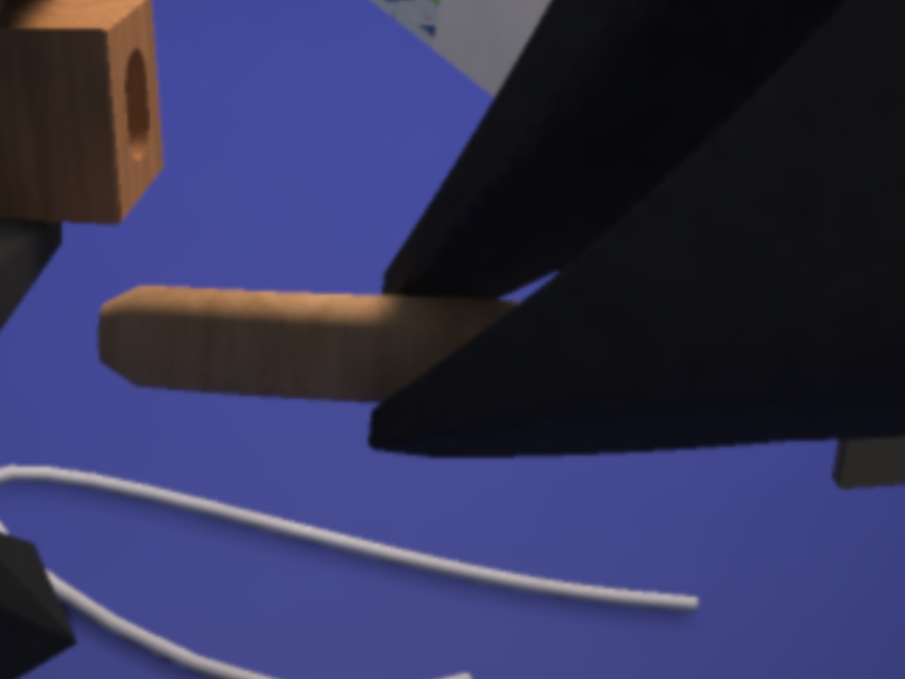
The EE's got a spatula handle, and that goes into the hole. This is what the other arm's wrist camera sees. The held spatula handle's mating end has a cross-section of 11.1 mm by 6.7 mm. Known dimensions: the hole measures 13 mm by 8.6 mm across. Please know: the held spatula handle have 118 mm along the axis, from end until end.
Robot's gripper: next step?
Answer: Roll the spatula handle 13° counterclockwise, as seen from its tail end. Shift the spatula handle 25.6 mm up in the image and 8.2 mm farther from the camera. Then push it straight in.
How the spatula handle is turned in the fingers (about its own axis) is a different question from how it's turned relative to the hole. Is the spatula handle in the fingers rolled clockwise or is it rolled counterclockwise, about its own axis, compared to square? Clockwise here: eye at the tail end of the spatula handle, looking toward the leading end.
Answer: Counterclockwise
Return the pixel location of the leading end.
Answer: (104, 333)
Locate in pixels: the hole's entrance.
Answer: (137, 104)
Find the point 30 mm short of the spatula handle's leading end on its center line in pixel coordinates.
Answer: (386, 350)
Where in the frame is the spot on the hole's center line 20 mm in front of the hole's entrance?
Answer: (310, 105)
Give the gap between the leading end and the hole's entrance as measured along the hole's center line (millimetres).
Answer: 0.1 mm
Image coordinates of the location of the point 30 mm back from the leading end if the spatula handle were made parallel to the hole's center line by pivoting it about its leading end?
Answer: (386, 350)
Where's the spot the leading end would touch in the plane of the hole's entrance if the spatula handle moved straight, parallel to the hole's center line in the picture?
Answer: (103, 333)
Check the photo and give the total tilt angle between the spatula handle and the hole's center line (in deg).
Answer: 0°
